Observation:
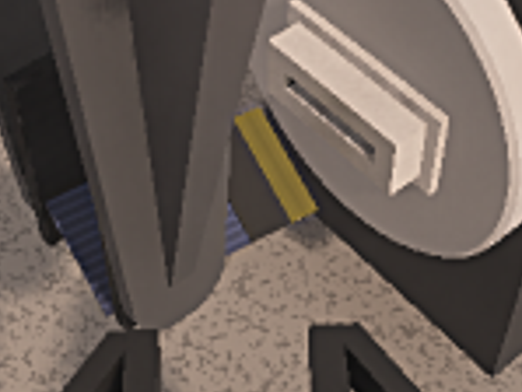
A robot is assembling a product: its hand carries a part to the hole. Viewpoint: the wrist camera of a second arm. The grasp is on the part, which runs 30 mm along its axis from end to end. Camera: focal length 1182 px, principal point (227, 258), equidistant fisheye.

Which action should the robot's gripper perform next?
Tilt the part's rear end 7° toward the bottom of the picture and 7° further from the camera, pivoting on its tip. Twist it 28° anticlockwise, as seen from its rear end. Shift the part 2 mm toward the top of the picture and 3 mm nearer to the camera. Then push it straight in.

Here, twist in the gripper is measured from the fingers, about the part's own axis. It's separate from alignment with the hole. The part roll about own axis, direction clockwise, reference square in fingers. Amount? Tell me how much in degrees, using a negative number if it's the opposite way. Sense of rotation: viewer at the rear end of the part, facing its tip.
+28
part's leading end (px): (286, 159)
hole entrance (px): (328, 116)
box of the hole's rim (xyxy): [286, 75, 372, 159]
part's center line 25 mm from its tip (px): (112, 241)
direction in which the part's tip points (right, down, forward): [0.79, -0.40, 0.46]

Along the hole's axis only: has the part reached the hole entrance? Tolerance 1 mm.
no
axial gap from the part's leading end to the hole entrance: 6 mm
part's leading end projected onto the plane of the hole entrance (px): (325, 134)
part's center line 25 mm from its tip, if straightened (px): (118, 268)
